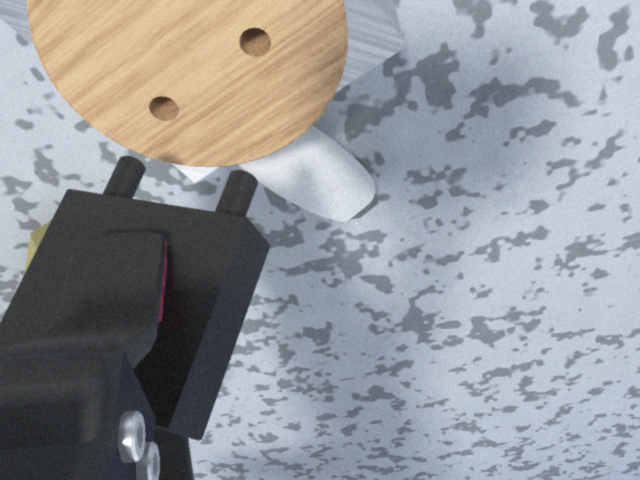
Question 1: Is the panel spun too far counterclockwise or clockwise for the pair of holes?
Clockwise

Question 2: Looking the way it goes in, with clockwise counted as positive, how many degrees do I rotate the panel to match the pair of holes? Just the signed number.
-21

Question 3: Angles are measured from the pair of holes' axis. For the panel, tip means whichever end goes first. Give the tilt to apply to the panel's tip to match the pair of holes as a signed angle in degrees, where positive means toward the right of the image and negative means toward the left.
-13°

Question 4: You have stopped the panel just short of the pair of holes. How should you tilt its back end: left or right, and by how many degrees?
Right, 13°

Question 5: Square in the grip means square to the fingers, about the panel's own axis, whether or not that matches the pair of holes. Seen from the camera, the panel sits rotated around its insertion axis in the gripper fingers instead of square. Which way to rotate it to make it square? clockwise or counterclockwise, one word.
clockwise

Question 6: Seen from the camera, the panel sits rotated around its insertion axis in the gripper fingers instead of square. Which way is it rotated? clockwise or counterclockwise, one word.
counterclockwise

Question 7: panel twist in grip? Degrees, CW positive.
-11°

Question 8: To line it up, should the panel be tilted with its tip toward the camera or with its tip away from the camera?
Tilt it 27° with its tip away from the camera.

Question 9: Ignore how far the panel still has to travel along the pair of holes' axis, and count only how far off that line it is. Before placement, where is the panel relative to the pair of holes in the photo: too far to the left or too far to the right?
It's too far to the left.

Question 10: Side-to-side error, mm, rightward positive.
-1.4 mm

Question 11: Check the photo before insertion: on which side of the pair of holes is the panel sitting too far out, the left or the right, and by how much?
The left, 1.4 mm

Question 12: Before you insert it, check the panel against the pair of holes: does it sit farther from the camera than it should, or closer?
Farther

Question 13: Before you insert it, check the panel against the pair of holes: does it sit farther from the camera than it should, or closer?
Farther

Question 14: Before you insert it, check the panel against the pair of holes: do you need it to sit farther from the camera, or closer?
Closer
